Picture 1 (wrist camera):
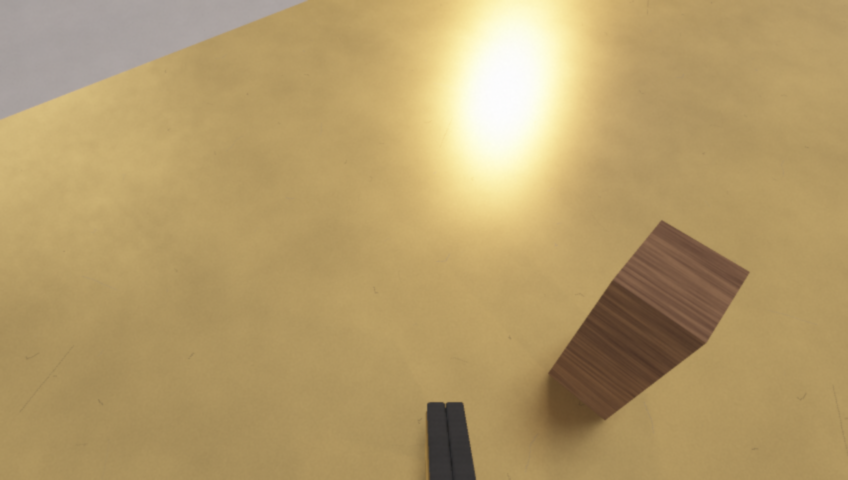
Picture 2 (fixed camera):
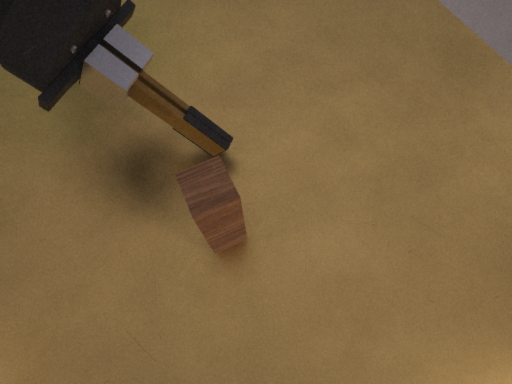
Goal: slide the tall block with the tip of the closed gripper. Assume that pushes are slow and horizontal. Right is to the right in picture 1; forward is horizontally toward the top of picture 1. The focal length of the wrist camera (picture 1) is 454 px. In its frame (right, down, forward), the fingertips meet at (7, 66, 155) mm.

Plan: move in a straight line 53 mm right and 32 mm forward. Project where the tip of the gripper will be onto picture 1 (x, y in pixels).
(580, 344)

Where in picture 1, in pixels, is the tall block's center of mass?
(629, 332)

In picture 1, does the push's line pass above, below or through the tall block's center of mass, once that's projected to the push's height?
Above it

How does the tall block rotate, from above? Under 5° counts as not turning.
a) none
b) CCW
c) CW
c

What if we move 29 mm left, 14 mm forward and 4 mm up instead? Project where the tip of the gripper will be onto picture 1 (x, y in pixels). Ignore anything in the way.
(361, 386)
